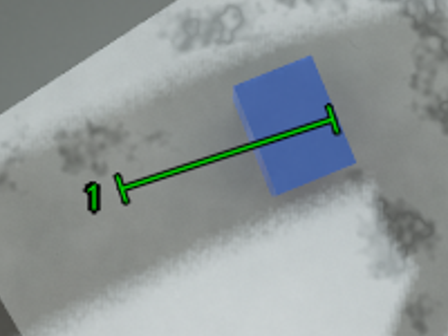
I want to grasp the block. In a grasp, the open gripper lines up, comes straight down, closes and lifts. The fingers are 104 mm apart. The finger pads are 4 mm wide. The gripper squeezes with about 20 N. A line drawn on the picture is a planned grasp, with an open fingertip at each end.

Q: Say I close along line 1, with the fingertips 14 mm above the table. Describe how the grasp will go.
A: It's held firmly, and lifts cleanly.
